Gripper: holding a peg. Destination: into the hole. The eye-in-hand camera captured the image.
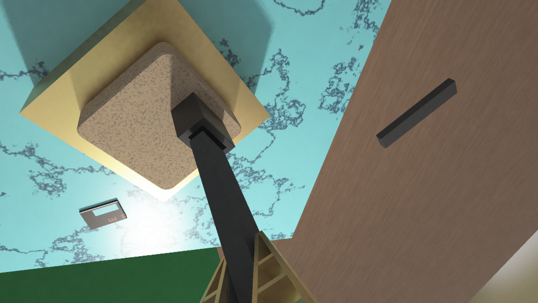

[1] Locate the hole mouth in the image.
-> (208, 142)
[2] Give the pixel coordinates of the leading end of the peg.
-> (207, 146)
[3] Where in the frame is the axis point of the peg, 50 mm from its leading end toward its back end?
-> (231, 209)
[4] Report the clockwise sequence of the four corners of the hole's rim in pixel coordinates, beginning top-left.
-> (187, 137), (202, 125), (226, 147), (212, 158)
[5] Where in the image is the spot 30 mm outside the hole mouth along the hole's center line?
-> (220, 175)
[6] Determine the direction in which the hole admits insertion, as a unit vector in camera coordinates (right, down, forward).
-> [-0.36, -0.55, 0.75]
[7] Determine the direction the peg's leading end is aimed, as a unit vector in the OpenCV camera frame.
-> [-0.36, -0.55, 0.75]
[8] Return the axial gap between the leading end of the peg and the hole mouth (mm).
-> 2.3 mm
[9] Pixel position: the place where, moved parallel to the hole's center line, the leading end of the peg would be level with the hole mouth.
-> (206, 143)
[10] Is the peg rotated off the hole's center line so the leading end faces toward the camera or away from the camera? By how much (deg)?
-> 0°
